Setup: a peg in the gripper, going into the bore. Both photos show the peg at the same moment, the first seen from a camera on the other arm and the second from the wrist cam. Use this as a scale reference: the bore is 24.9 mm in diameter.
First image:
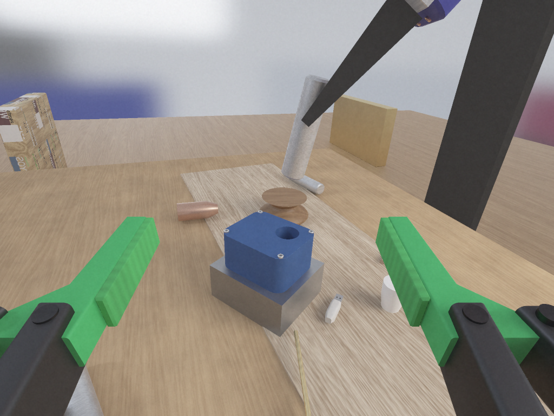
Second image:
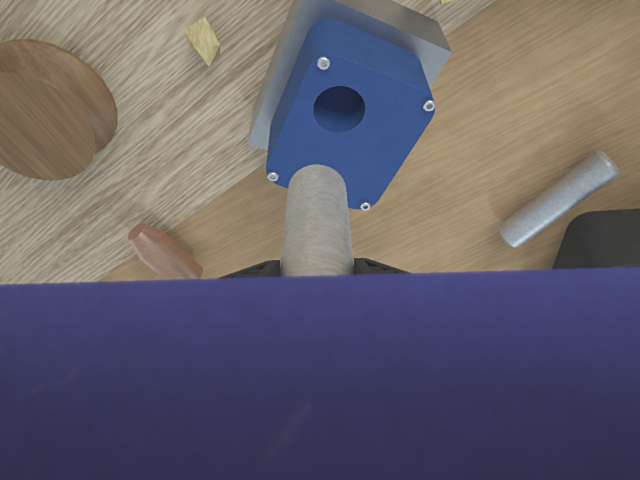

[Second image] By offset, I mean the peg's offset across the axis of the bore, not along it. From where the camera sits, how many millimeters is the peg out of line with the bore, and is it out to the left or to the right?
11.2 mm, to the left
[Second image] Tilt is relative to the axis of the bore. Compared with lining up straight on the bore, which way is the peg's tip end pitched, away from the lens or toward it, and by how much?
Away from the lens, 11°
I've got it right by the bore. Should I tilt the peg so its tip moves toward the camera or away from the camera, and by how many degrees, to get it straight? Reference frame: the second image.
Tip toward the camera, 11°
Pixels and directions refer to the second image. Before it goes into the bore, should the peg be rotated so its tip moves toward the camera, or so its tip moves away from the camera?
It should be rotated so its tip moves toward the camera.
